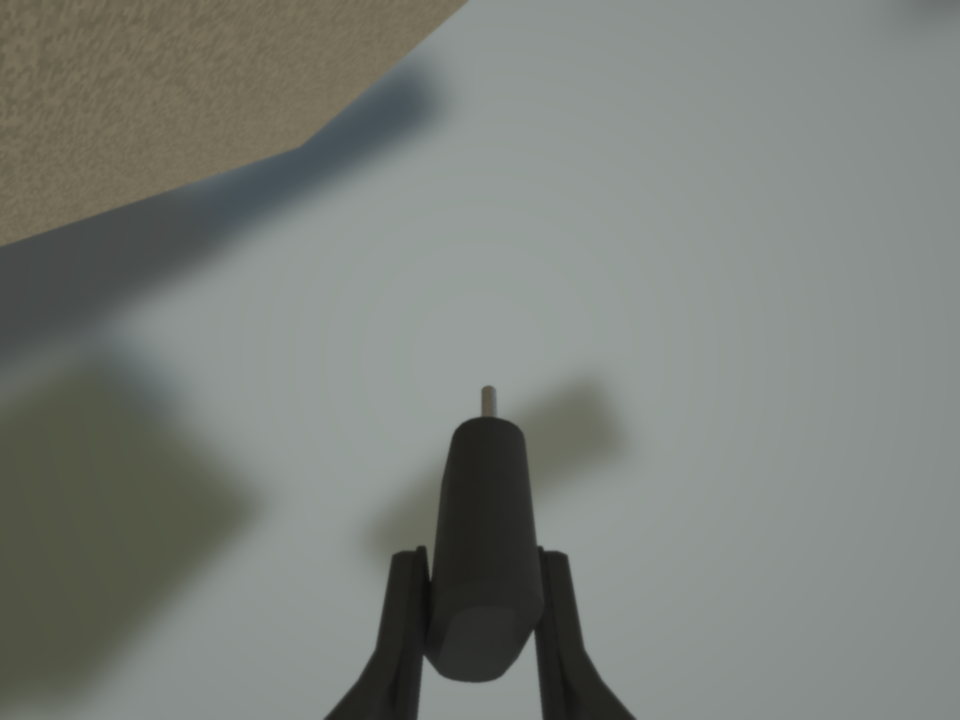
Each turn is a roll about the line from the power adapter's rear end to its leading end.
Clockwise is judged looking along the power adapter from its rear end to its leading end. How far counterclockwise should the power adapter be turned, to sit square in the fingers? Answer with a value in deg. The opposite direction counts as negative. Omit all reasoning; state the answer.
+11.5
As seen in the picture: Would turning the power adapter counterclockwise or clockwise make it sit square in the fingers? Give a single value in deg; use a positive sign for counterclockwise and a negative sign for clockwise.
+11.5
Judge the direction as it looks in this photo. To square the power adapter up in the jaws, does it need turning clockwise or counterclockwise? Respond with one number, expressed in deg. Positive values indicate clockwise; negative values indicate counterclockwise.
-11.5
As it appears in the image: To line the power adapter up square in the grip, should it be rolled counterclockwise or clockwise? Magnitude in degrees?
counterclockwise, 11.5°
